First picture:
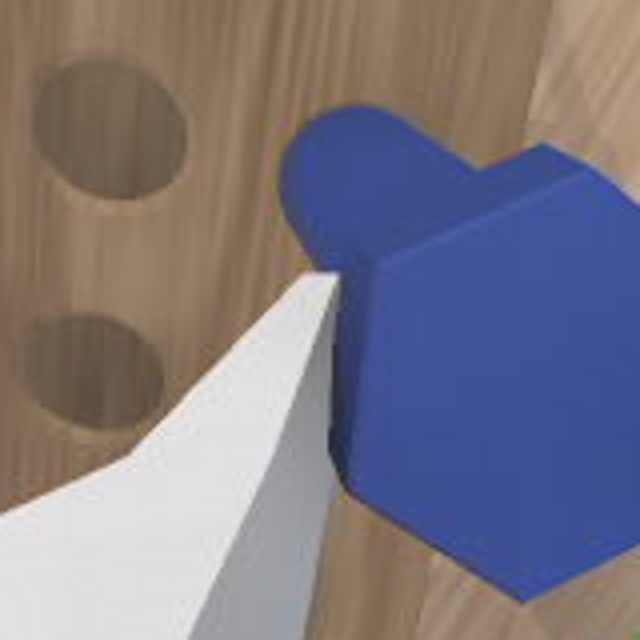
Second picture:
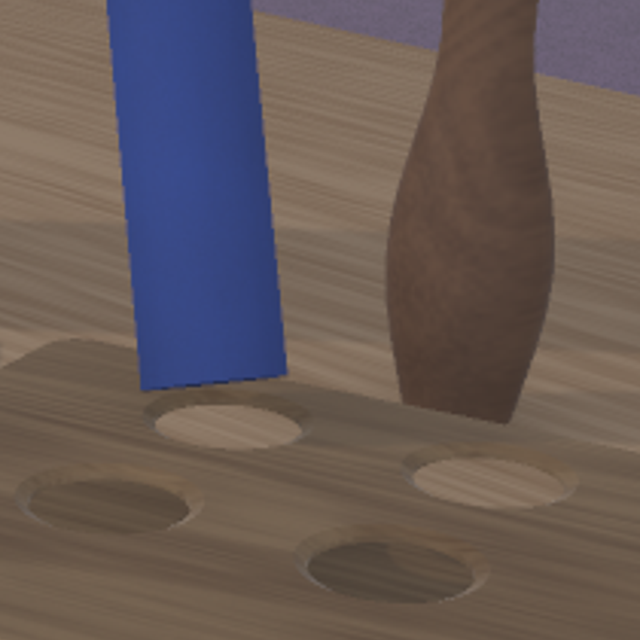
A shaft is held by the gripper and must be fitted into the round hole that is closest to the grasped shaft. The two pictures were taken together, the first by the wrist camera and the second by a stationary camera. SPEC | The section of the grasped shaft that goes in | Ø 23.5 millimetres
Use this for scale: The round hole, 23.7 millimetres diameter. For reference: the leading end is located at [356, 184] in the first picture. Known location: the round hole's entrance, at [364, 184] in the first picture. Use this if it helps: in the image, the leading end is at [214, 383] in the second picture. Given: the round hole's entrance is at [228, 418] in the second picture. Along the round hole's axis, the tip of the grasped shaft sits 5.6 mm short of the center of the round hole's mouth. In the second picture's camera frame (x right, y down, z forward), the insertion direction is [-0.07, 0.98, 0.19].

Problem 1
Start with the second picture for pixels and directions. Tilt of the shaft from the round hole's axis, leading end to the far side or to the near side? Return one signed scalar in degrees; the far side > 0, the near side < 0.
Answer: -20
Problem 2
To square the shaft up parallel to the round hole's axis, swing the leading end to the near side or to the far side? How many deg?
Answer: far side, 20°
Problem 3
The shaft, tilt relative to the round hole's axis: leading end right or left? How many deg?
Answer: right, 9°
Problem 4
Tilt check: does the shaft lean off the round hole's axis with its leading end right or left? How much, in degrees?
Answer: right, 9°
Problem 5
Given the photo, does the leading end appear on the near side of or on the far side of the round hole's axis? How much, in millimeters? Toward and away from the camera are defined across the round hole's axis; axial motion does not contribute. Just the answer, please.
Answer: far side, 0.2 mm
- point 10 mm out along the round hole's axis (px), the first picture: [356, 212]
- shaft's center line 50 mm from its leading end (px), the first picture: [428, 258]
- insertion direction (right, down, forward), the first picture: [0.02, -0.46, 0.89]
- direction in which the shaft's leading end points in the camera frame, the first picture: [-0.28, -0.22, 0.94]
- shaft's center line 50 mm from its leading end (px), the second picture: [185, 74]
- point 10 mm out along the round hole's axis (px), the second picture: [232, 358]
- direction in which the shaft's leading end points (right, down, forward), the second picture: [0.11, 0.98, -0.15]
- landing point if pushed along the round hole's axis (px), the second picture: [212, 416]
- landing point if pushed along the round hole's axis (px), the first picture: [361, 168]
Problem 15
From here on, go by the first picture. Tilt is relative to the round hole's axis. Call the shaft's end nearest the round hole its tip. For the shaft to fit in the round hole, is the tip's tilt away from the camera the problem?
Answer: Yes
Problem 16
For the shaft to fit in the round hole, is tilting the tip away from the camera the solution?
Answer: No
